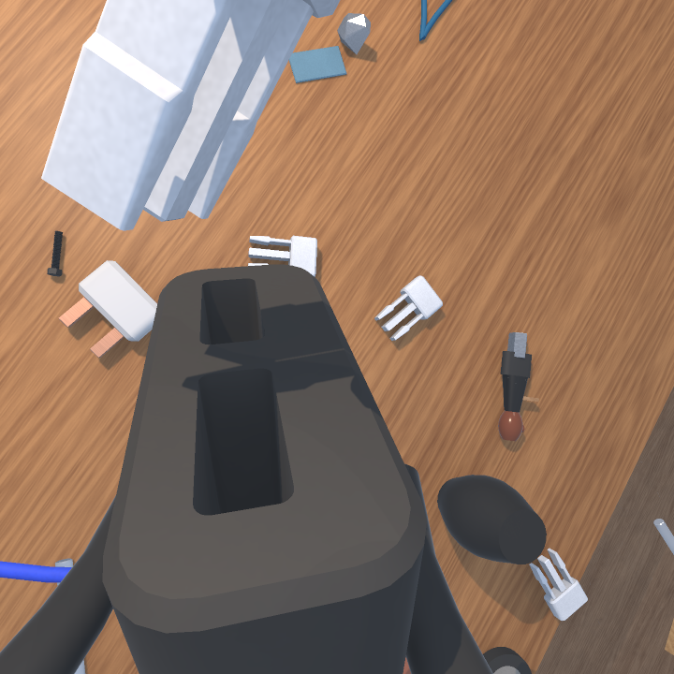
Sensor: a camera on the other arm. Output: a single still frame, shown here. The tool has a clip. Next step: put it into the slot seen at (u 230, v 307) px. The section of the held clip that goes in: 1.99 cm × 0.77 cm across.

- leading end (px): [139, 201]
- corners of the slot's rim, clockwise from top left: [202, 281], [254, 277], [266, 339], [199, 345]
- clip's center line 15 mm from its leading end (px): [207, 51]
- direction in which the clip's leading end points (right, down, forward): [-0.53, 0.78, 0.33]
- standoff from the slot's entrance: 19.7 mm
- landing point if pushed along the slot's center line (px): [172, 368]
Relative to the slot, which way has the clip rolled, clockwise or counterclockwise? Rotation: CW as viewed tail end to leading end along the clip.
clockwise
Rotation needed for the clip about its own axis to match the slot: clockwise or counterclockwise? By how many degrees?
counterclockwise, 24.5°
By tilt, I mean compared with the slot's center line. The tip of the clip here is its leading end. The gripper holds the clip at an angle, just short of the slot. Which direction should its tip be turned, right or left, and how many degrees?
Right, 32.2 degrees
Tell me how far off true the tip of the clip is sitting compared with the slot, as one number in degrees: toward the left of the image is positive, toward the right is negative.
32.2°
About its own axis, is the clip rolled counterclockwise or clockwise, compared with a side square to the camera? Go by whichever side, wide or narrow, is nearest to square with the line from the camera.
clockwise
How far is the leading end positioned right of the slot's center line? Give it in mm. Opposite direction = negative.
-8.5
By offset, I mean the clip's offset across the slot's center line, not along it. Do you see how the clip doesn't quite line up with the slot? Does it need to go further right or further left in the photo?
It needs to go further right.
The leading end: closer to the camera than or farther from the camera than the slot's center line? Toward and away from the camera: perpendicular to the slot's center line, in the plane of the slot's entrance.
closer
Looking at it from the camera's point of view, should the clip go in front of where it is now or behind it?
behind
